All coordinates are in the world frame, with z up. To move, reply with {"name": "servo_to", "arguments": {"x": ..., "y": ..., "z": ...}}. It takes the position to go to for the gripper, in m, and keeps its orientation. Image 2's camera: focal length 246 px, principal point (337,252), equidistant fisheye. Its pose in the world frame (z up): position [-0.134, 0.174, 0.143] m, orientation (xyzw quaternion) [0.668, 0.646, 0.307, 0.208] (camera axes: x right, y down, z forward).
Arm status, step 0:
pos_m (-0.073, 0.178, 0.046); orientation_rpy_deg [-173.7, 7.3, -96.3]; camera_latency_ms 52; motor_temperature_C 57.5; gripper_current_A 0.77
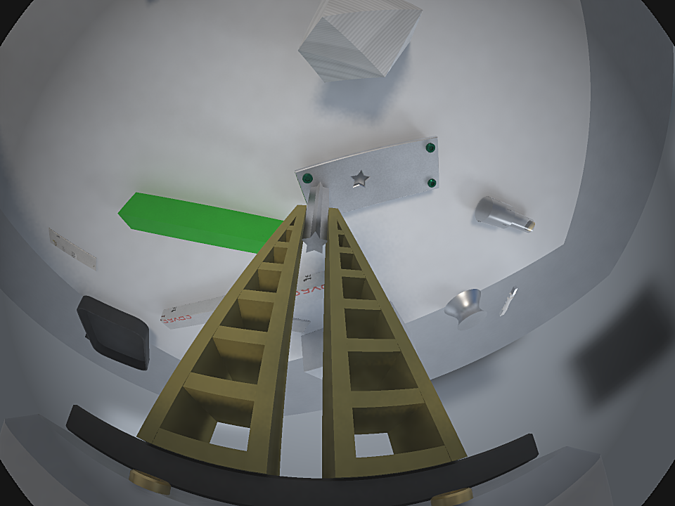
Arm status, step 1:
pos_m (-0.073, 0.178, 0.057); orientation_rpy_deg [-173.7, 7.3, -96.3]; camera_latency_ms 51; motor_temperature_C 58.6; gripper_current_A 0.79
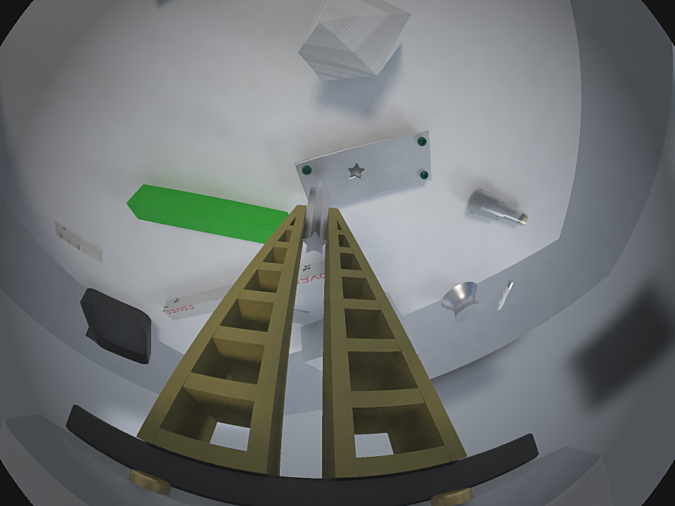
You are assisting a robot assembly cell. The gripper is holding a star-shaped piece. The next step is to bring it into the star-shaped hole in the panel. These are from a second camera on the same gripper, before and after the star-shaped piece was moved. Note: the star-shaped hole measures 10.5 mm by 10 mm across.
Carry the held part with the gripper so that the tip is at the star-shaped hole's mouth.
{"name": "servo_to", "arguments": {"x": -0.078, "y": 0.201, "z": 0.045}}

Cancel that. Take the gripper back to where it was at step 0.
{"name": "servo_to", "arguments": {"x": -0.073, "y": 0.178, "z": 0.046}}
